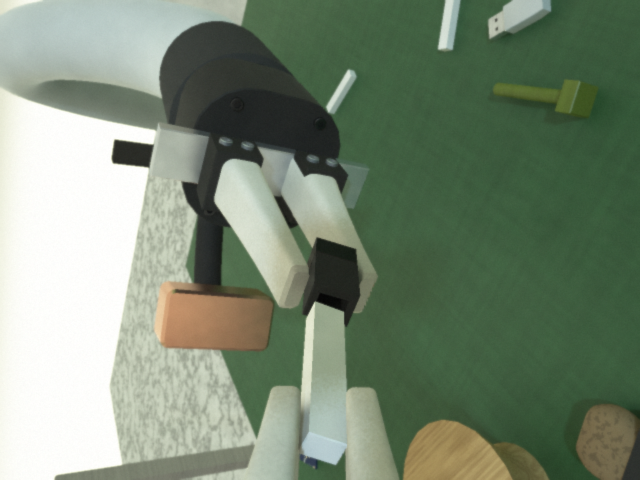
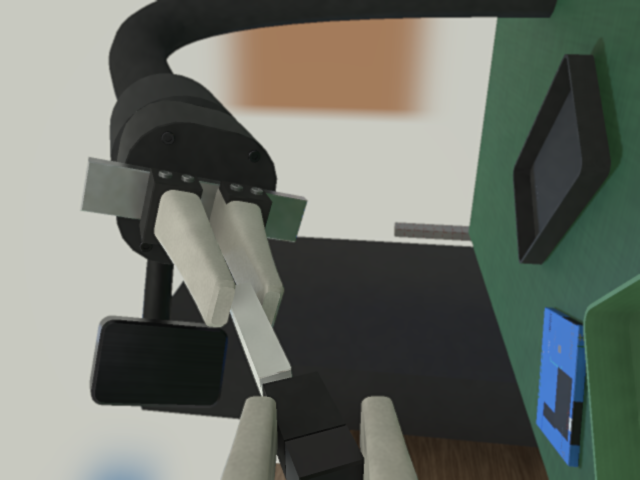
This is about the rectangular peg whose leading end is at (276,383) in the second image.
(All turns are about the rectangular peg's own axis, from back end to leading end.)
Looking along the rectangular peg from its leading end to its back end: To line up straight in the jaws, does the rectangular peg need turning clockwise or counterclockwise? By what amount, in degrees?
22° clockwise
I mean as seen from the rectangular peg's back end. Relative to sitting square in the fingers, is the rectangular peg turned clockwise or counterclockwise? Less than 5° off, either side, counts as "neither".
clockwise
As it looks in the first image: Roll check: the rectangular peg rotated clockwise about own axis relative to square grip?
yes
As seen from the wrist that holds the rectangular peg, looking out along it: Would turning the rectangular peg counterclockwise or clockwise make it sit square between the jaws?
counterclockwise
